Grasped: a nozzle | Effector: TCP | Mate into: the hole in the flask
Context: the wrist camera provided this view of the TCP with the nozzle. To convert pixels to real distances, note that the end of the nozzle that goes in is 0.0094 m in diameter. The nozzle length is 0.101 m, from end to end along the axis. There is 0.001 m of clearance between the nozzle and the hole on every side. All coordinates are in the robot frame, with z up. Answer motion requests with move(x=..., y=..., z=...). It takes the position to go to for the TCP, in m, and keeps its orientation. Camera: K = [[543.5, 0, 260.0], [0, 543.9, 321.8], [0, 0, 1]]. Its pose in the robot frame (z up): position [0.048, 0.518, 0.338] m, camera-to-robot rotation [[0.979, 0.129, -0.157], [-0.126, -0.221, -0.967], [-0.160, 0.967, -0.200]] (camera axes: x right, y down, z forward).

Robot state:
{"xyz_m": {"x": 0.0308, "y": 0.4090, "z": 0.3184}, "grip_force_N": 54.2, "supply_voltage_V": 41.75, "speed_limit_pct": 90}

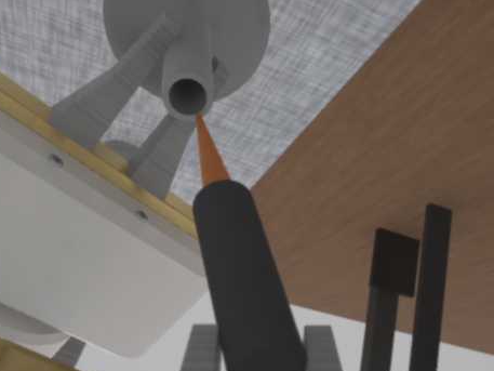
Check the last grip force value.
54.2 N
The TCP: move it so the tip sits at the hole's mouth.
move(x=0.0284, y=0.4147, z=0.3158)
